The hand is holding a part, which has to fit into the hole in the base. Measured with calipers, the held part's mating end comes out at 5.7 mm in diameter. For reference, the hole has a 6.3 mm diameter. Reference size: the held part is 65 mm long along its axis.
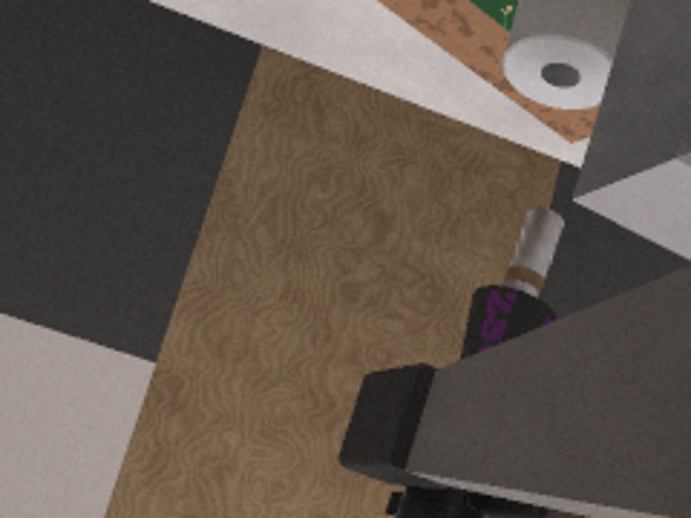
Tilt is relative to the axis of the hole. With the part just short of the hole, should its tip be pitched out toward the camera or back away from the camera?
Out toward the camera

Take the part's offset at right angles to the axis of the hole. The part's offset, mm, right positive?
3 mm

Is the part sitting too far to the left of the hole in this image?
No

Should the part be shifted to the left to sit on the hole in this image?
Yes

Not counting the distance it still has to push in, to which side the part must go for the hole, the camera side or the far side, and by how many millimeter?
To the camera side, 3 mm.

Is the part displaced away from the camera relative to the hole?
Yes

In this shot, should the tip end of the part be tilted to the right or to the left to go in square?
It should be tilted to the left.

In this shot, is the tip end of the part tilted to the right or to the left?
It's tilted to the right.
